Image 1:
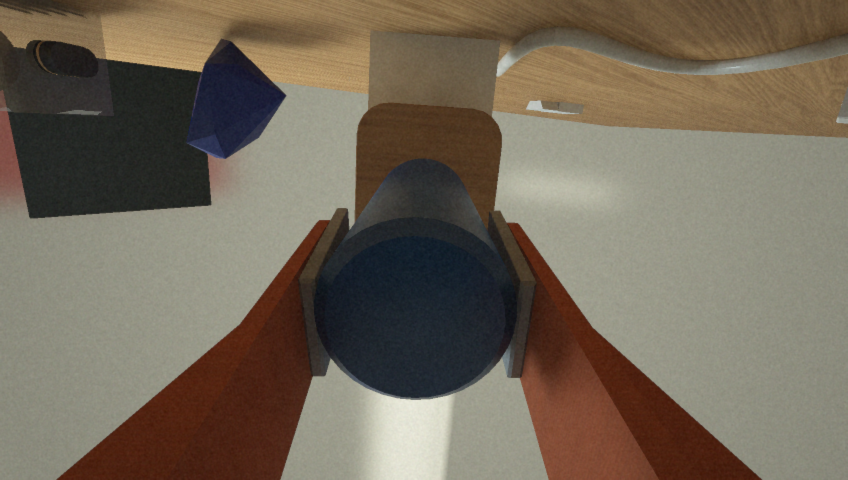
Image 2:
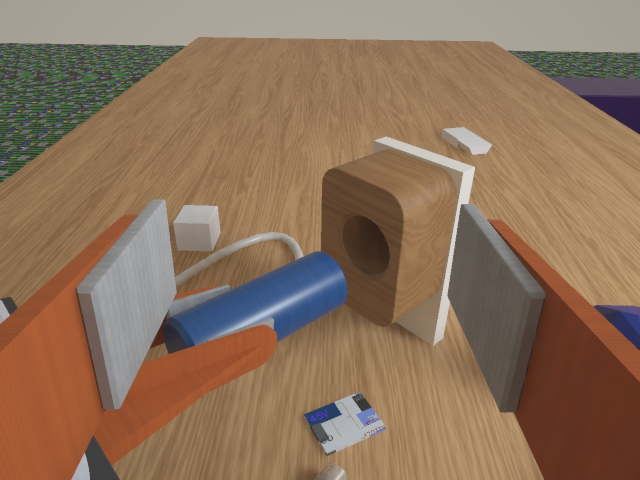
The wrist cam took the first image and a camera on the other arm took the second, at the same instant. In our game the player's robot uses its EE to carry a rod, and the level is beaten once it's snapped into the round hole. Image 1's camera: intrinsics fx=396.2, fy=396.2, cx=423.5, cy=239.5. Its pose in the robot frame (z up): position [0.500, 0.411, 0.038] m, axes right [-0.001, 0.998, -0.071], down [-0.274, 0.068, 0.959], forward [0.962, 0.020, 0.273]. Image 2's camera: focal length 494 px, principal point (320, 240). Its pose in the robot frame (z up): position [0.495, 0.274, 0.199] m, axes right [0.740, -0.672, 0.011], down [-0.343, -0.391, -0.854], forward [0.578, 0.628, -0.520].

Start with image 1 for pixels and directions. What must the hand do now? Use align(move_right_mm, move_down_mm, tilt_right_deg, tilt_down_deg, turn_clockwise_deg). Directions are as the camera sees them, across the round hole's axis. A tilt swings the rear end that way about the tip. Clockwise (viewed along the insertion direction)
align(-3.3, 10.1, 1, -2, 0)
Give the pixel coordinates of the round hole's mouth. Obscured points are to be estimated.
(414, 219)
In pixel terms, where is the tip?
(422, 202)
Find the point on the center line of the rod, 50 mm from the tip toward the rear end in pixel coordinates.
(419, 253)
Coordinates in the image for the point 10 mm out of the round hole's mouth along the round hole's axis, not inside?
(413, 225)
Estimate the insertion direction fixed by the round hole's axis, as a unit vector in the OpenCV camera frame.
[0.00, -0.27, 0.96]
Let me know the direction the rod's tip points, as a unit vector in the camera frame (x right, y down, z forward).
[0.01, -0.30, 0.95]
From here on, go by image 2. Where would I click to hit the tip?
(328, 278)
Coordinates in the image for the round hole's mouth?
(362, 247)
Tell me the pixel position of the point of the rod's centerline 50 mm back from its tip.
(241, 322)
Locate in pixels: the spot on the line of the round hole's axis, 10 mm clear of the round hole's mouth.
(348, 254)
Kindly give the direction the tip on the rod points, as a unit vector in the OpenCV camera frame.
[0.73, -0.32, 0.60]
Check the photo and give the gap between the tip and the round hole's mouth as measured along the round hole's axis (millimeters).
20 mm
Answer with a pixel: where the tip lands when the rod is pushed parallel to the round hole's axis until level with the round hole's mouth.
(357, 262)
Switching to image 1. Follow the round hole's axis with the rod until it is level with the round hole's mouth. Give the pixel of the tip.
(422, 192)
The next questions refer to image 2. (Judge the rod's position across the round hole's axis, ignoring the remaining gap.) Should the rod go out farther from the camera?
No
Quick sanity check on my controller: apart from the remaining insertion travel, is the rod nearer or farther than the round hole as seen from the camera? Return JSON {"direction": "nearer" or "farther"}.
{"direction": "farther"}
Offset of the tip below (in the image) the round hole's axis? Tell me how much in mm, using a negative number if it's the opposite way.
6
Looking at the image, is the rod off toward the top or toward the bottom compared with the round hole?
It's off toward the bottom of the image.
